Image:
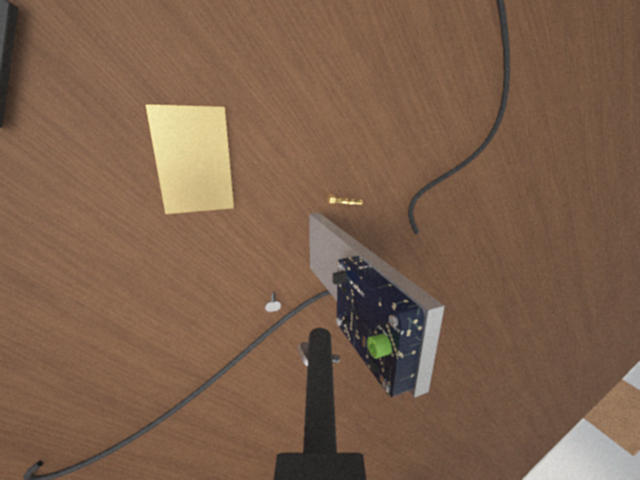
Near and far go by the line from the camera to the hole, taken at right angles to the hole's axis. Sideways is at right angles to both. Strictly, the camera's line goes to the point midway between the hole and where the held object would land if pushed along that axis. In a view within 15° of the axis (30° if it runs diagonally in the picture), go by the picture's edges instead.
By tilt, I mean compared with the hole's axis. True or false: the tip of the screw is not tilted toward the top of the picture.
True
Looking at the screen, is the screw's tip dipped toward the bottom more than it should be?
Yes
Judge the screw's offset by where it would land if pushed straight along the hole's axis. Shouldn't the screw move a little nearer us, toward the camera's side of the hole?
No
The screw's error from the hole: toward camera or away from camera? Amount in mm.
Toward camera, 2.0 mm.
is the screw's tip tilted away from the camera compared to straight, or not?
yes
